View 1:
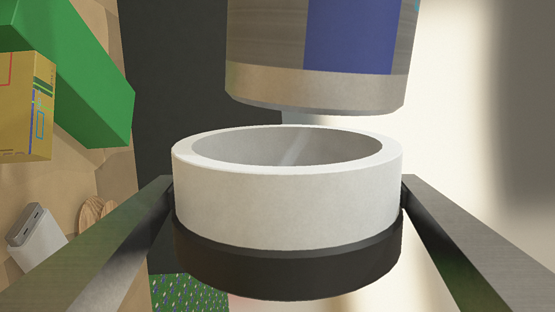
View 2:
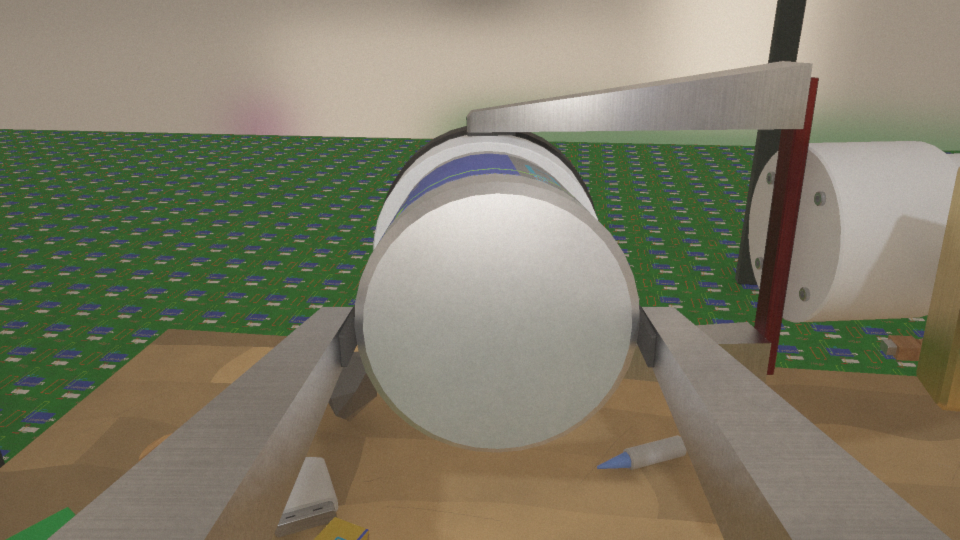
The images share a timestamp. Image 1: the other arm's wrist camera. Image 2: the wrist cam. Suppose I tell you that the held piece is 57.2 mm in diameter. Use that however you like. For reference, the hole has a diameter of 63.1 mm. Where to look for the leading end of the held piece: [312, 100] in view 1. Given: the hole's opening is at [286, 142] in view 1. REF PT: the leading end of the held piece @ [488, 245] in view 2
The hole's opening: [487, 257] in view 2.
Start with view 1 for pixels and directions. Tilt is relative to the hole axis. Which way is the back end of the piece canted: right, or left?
It's canted right.
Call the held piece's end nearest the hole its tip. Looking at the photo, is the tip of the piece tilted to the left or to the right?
To the left.
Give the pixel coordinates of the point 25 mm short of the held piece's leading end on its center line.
[320, 20]
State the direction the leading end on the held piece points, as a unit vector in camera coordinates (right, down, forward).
[-0.07, 0.96, 0.28]
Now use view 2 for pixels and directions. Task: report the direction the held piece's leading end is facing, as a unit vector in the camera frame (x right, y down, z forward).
[-0.02, -0.26, 0.97]
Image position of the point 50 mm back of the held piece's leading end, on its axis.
[493, 291]
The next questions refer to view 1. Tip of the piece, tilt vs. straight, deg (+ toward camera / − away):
-2.0°
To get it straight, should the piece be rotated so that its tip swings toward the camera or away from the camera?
Toward the camera
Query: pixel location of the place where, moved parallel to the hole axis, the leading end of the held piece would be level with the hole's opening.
[312, 142]
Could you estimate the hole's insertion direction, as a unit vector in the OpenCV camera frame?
[0.01, 0.97, 0.24]
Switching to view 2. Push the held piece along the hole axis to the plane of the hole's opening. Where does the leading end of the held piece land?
[488, 232]
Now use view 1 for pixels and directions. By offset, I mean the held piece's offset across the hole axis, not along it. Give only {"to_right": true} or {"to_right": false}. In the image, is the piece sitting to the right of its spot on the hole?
{"to_right": true}
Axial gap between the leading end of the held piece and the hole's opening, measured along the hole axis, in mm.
13.8 mm
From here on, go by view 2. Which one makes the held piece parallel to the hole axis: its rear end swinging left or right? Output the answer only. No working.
Left
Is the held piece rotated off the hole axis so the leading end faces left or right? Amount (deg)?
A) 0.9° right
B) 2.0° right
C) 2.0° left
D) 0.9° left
C
